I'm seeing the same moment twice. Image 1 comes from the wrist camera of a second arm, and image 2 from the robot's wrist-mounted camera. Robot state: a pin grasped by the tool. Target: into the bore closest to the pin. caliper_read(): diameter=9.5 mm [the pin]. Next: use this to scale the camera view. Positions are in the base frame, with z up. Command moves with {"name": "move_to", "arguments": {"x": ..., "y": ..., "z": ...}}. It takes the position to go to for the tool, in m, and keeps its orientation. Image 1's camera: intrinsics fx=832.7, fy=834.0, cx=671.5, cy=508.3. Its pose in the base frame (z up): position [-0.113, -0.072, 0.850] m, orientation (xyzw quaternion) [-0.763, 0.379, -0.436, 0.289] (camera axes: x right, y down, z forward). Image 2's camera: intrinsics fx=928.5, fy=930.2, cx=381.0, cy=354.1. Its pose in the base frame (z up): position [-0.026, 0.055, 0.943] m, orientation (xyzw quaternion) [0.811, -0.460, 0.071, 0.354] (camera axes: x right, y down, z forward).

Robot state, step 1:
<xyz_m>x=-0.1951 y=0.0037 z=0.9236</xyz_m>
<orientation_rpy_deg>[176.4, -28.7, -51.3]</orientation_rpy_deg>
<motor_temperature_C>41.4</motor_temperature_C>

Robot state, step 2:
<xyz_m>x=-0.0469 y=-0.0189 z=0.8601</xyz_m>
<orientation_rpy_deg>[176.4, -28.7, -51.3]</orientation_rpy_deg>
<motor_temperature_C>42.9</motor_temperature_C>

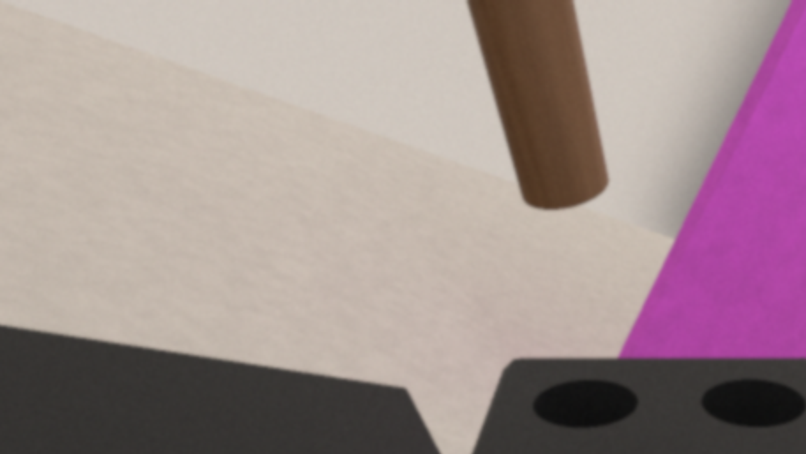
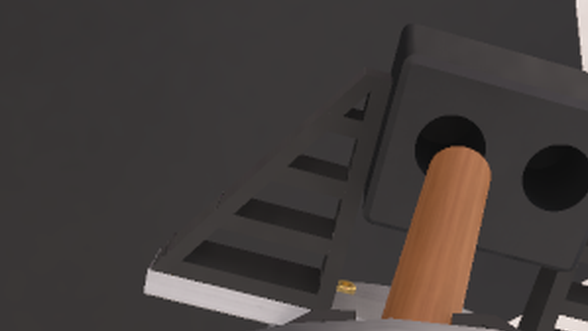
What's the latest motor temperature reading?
42.9 C
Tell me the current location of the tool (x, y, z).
x=-0.0469 y=-0.0189 z=0.8601
